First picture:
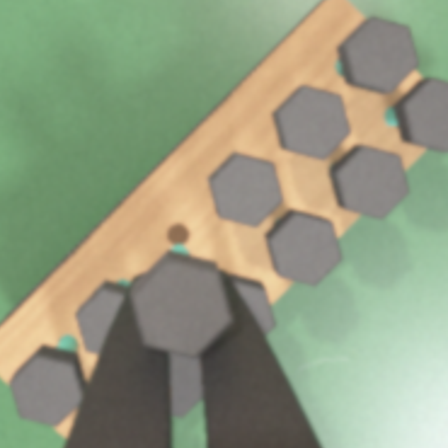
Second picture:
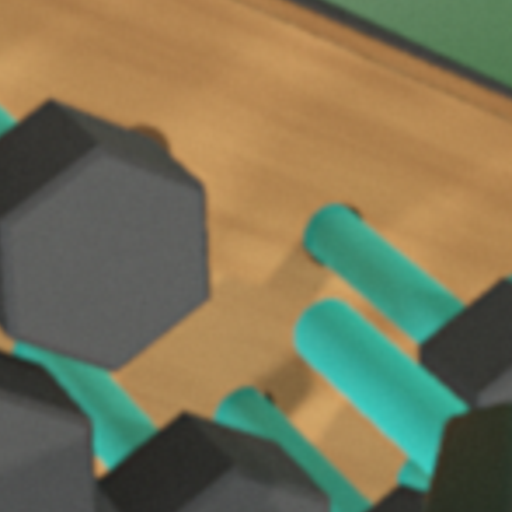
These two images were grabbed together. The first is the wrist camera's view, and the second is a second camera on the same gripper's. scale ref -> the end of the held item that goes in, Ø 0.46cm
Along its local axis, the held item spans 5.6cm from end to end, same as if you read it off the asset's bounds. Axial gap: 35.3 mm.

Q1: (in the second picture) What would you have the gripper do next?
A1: It's lined up and straight, so guide it straight in.
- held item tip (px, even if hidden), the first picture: (179, 255)
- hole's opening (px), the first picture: (178, 234)
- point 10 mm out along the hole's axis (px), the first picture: (178, 239)
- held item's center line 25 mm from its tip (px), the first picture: (180, 275)
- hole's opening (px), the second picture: (138, 158)
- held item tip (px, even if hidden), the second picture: (322, 328)
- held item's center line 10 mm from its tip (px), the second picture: (386, 385)
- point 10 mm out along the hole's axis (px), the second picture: (185, 201)
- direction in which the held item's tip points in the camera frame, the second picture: [-0.48, -0.35, 0.80]
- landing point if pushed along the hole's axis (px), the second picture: (135, 159)
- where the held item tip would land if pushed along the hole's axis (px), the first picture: (178, 235)
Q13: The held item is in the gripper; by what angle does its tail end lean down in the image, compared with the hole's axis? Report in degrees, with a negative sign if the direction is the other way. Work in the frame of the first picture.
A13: 0.0
